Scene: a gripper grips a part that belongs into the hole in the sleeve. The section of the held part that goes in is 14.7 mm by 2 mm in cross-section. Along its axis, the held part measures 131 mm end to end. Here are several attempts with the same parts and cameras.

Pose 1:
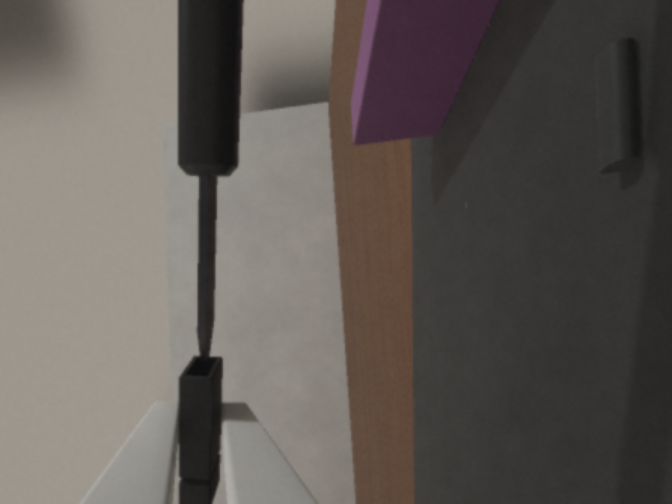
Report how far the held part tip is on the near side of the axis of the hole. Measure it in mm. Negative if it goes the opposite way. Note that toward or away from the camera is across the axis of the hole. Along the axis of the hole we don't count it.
+0.1
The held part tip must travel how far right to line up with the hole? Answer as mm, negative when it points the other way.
-0.8
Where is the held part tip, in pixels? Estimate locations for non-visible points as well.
(205, 358)
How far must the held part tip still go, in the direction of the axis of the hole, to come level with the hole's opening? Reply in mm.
2.0 mm

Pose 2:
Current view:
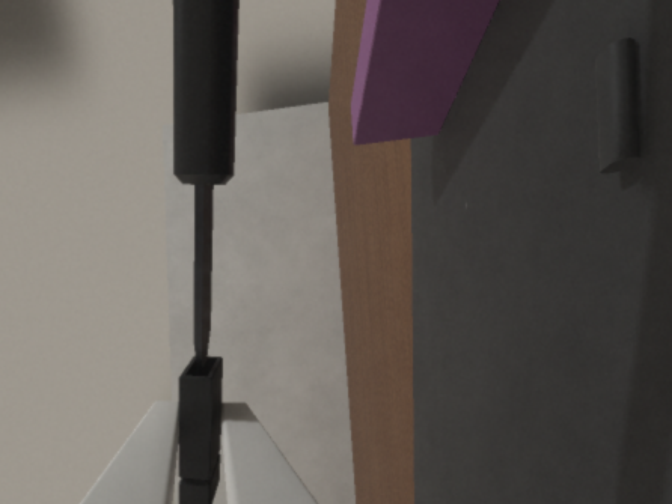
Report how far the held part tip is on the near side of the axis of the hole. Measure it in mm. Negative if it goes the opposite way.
0.0
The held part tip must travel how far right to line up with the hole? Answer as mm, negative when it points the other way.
0.0
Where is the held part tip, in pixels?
(202, 365)
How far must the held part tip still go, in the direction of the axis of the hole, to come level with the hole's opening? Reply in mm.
0.2 mm

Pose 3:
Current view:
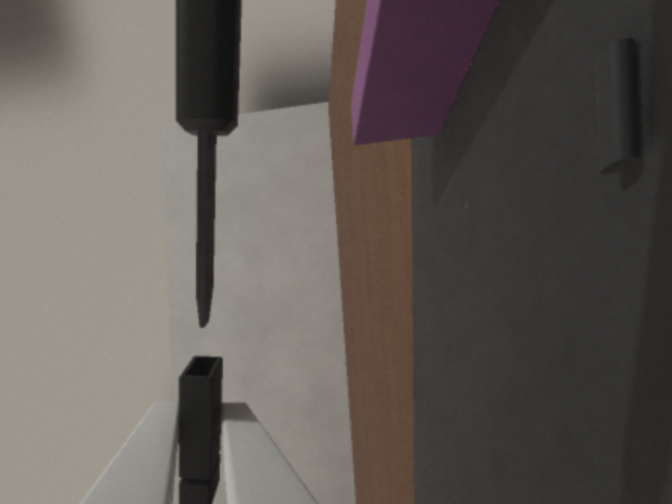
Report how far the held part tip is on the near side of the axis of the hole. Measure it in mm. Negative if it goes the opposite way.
+0.9
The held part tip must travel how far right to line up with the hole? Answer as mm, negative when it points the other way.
-0.4
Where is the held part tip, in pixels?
(204, 324)
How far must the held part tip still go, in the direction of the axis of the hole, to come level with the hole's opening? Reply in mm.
10.6 mm

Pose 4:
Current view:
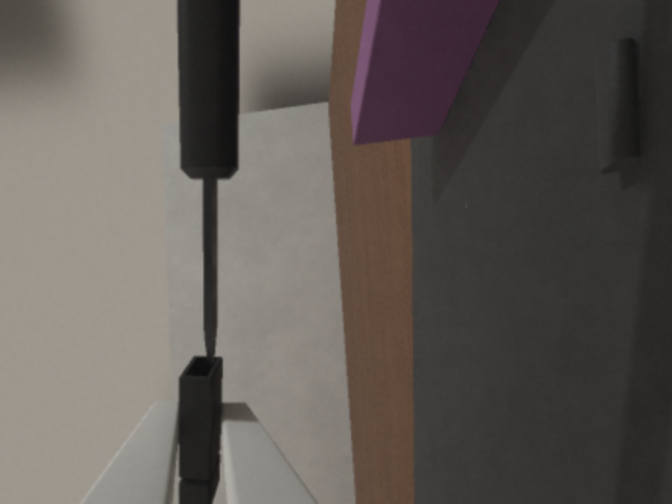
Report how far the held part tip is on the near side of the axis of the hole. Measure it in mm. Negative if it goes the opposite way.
+0.4
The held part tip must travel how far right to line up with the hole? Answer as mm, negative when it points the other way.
-2.2
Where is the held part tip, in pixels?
(211, 360)
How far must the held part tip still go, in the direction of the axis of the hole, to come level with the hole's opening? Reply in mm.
1.4 mm

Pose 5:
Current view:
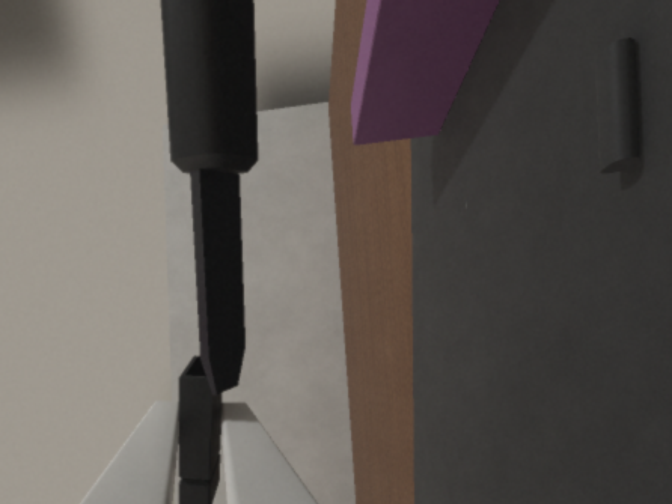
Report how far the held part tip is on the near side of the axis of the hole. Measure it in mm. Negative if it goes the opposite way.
+27.2
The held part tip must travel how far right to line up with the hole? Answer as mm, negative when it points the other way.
-5.4
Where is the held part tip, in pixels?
(225, 390)
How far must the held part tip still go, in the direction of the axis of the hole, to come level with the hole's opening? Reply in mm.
2.5 mm

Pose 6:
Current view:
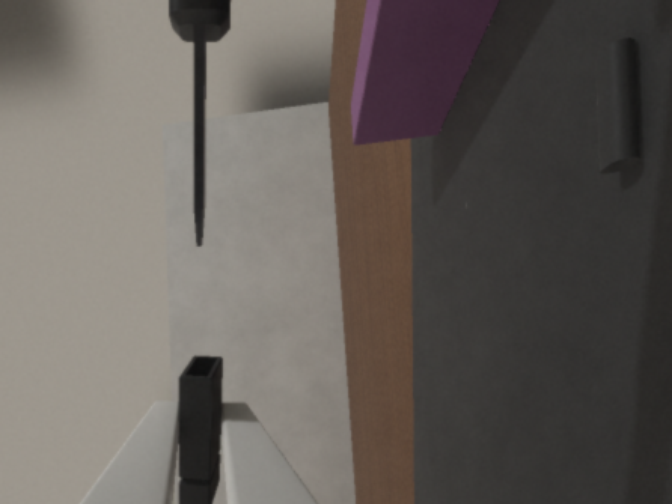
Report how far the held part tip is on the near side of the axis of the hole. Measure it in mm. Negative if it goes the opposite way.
+3.2
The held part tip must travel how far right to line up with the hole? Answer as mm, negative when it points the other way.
+1.0
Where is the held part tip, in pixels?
(199, 245)
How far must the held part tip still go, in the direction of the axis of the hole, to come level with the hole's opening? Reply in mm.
29.2 mm

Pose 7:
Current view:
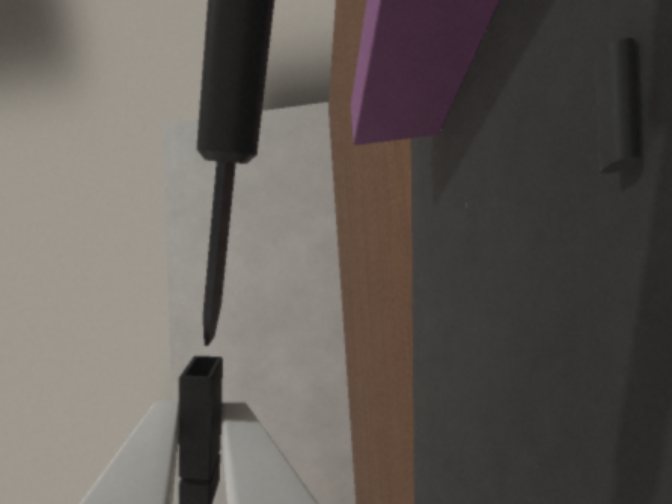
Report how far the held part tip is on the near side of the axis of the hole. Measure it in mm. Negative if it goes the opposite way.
-4.3
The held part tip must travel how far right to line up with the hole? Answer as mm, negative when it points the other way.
-1.7
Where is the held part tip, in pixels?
(209, 341)
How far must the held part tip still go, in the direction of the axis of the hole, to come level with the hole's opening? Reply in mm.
5.2 mm

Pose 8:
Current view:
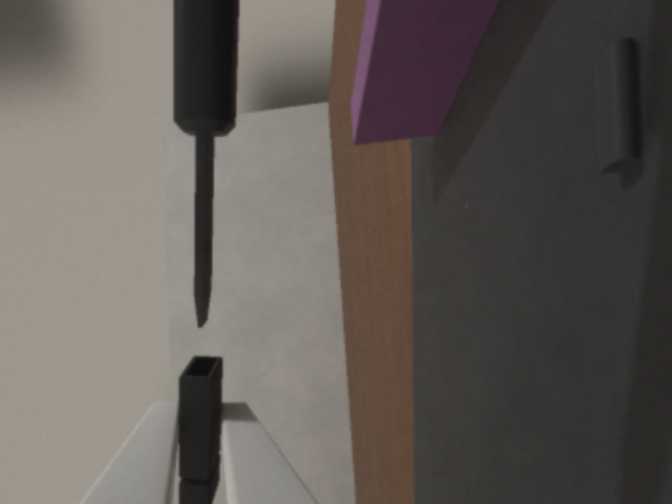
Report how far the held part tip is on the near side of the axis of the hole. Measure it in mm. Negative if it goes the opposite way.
0.0
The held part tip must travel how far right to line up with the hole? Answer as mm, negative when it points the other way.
0.0
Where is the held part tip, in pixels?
(202, 324)
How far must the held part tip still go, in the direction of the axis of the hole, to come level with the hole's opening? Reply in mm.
10.5 mm
